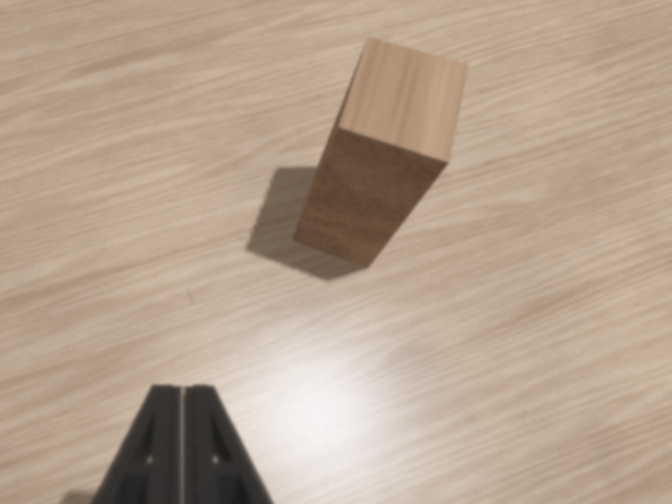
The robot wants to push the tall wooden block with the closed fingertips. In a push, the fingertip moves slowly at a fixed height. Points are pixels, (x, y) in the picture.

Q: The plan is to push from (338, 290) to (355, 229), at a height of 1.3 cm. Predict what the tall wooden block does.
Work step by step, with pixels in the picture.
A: In the picture, it goes mostly up.
The center of mass is at (368, 164). Projected to the push's height, it's at (349, 200).
The push's line passes right of the center of mass.
Pushing up, right of the center of mass, turns it counterclockwise.
Answer: It slides, and turns counterclockwise by about 15° (seen from above).
